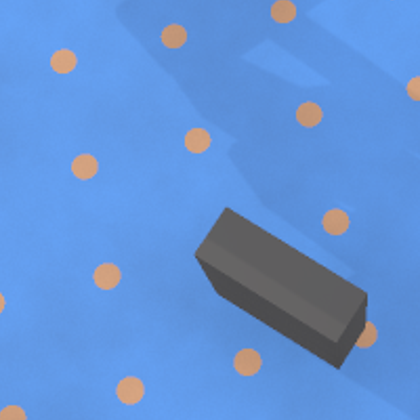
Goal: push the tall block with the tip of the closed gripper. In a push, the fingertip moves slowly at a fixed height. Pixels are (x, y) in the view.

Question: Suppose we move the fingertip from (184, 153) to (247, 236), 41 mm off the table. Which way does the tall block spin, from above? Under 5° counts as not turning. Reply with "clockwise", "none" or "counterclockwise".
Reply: none
